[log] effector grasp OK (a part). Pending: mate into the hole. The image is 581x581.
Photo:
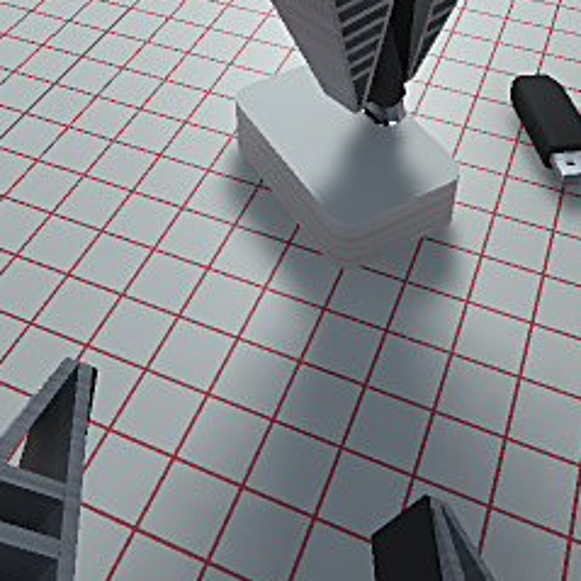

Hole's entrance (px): (373, 110)
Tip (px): (382, 110)
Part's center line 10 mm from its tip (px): (377, 87)
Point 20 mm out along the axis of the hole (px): (377, 54)
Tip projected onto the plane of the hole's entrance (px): (382, 115)

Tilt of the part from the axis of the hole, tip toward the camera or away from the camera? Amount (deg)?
10 deg away

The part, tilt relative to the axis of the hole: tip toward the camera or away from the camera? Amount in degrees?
10 deg away

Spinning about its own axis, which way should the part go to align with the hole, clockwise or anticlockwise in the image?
It should go clockwise.

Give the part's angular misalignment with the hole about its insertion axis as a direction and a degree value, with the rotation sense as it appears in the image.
anticlockwise 12 deg

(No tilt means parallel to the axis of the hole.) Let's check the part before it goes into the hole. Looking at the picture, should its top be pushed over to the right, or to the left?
Right

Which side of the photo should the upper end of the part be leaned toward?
The right.

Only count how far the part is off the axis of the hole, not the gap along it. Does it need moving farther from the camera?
Yes.

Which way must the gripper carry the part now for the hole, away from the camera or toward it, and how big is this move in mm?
Away from the camera, 2.1 mm.
